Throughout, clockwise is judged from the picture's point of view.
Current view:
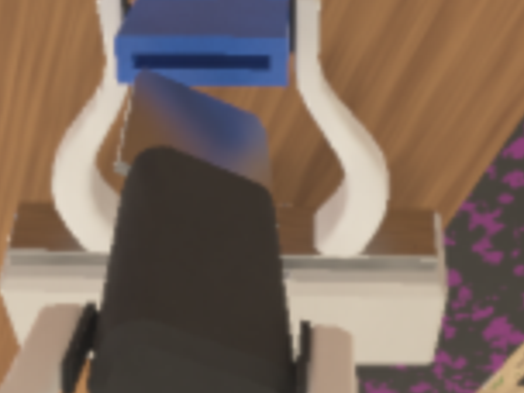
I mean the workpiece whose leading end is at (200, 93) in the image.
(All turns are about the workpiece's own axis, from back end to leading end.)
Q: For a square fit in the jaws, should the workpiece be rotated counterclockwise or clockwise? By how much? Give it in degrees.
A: counterclockwise, 21°
